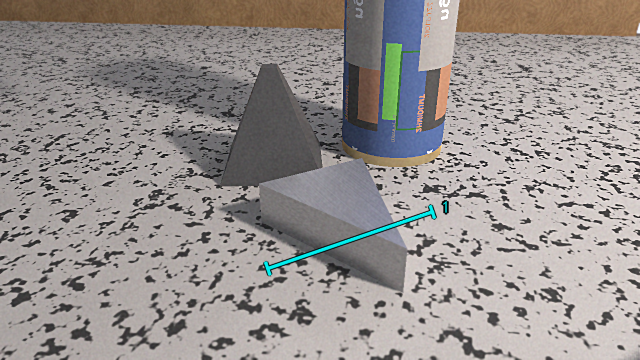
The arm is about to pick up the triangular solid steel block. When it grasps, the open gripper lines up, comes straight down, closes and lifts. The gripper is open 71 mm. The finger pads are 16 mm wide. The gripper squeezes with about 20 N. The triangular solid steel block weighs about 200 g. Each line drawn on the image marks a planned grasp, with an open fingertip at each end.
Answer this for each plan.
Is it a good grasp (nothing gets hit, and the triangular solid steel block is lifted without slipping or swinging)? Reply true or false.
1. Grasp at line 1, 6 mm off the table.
true
